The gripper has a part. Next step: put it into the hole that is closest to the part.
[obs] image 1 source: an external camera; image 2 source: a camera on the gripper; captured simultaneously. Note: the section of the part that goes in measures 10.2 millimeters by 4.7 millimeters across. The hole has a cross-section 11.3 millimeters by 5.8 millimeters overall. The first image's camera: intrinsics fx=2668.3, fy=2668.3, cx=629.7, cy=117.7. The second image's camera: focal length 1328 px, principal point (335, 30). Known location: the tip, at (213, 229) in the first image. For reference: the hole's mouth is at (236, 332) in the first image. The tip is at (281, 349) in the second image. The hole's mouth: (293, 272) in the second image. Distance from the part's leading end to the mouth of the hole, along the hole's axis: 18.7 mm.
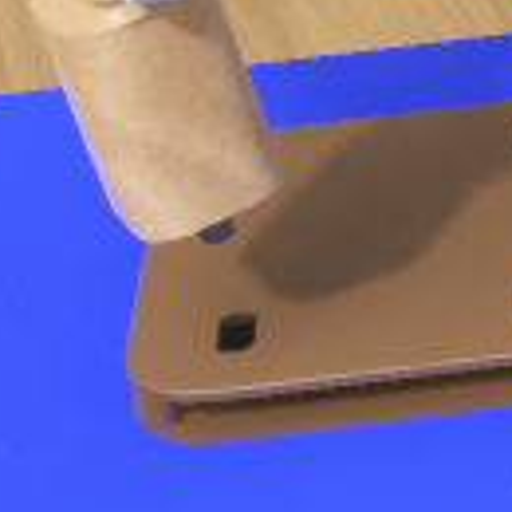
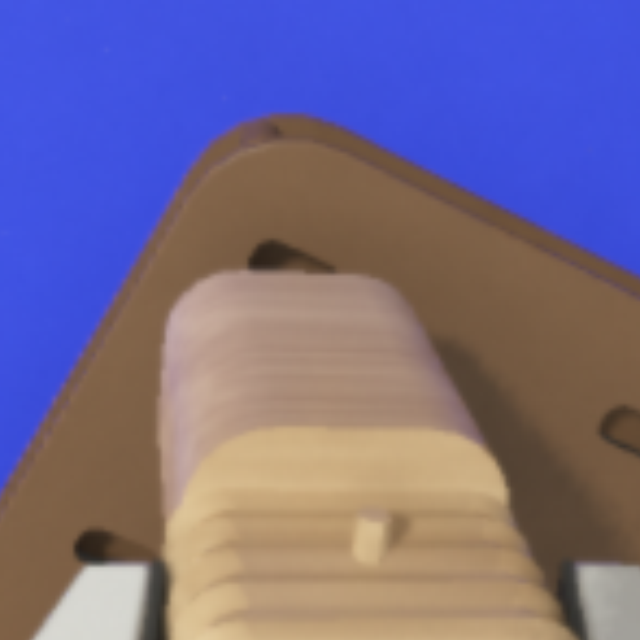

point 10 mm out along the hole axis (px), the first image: (225, 273)
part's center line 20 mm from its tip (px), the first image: (166, 109)
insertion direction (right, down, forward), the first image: [0.10, 0.89, 0.45]
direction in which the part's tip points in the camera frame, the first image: [0.26, 0.86, 0.44]
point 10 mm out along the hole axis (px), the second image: (297, 316)
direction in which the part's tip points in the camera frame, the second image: [-0.16, -0.19, 0.97]
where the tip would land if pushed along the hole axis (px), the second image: (275, 263)
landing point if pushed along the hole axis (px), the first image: (235, 341)
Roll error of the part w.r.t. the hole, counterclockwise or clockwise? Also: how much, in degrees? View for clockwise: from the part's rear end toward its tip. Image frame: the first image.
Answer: 23.0° counterclockwise
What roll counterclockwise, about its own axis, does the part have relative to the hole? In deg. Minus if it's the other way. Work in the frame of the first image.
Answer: 23.0
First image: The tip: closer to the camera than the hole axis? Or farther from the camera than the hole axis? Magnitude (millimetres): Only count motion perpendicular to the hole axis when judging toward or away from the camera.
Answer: 2 mm closer
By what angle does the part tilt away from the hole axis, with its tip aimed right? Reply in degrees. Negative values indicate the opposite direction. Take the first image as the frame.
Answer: 9.3
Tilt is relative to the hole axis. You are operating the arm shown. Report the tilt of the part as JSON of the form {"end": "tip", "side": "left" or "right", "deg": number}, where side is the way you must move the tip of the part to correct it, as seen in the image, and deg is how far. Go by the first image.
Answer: {"end": "tip", "side": "left", "deg": 9.3}
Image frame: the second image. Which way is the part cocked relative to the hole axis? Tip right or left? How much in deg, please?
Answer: 5.3° left
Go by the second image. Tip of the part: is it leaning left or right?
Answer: Left.
